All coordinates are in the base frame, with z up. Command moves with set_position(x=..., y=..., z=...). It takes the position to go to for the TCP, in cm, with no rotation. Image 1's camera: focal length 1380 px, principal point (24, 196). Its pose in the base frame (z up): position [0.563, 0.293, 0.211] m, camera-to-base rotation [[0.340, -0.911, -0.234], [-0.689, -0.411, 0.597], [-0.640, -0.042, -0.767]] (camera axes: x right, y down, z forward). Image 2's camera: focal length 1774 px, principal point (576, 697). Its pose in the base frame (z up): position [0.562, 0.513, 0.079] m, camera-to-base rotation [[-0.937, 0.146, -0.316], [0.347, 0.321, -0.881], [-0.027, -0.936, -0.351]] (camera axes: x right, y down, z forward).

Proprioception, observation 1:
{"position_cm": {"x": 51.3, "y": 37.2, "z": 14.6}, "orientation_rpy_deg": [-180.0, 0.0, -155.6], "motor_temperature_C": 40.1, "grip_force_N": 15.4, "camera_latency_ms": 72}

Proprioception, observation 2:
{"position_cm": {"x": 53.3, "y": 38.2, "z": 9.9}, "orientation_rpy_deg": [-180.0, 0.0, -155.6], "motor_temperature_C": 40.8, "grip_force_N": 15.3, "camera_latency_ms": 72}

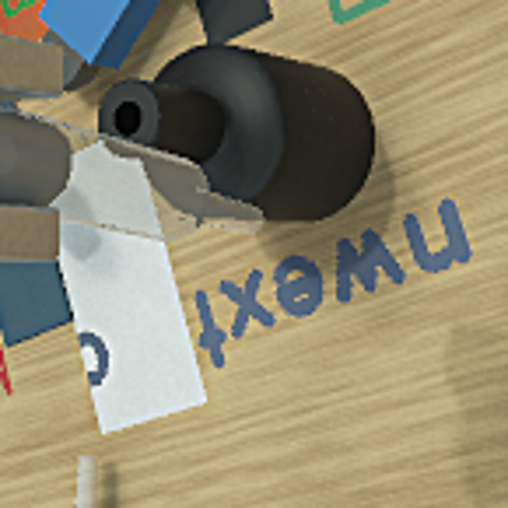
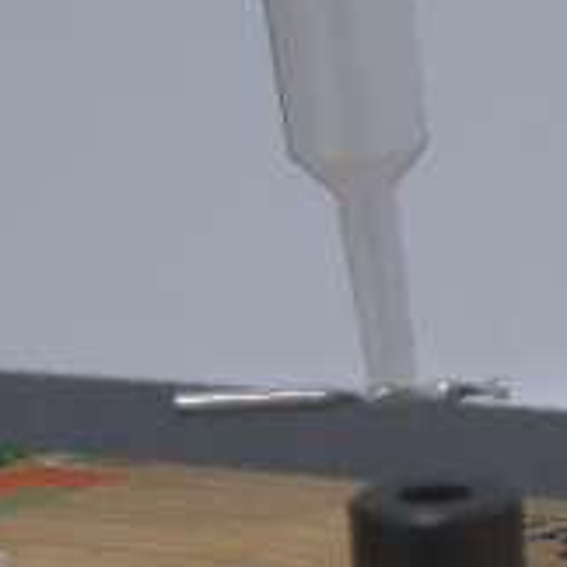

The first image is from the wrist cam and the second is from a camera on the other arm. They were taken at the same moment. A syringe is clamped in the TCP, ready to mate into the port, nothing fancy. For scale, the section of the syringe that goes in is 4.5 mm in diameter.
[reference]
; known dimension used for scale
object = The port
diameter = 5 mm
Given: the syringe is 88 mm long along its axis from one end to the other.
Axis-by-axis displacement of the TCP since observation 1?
{"x": 2.0, "y": 1.0, "z": -4.7}

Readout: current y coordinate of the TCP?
38.2

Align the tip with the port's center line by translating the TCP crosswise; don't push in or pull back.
set_position(x=53.7, y=40.7, z=9.9)
